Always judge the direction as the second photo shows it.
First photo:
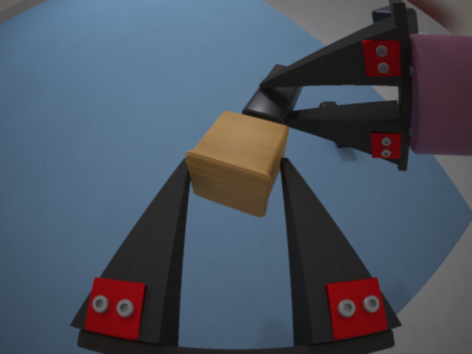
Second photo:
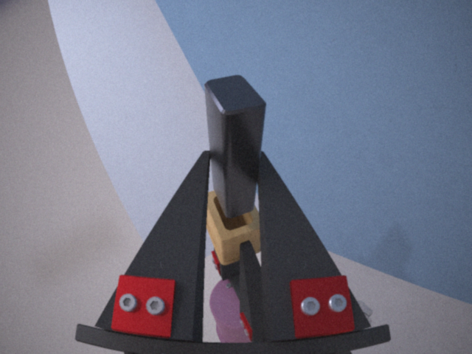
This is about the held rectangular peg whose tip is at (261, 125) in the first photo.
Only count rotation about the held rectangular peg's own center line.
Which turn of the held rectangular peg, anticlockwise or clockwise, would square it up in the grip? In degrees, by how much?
22° clockwise

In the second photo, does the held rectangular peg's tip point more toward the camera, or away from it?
away
